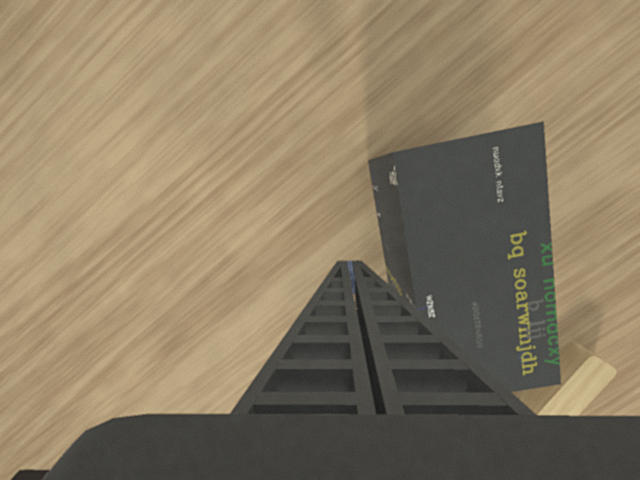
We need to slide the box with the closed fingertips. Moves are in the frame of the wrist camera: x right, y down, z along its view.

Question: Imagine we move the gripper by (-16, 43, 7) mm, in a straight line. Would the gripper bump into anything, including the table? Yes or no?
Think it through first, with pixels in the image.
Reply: Path of the gripper's tip: (349, 266) to (316, 348)
Height above the table: 56 mm to 58 mm
Nothing is in the way.
Answer: No

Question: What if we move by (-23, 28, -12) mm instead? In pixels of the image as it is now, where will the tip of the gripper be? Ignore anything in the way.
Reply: (301, 328)

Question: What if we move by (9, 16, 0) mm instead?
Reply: (366, 298)

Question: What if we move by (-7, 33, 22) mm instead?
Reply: (333, 322)
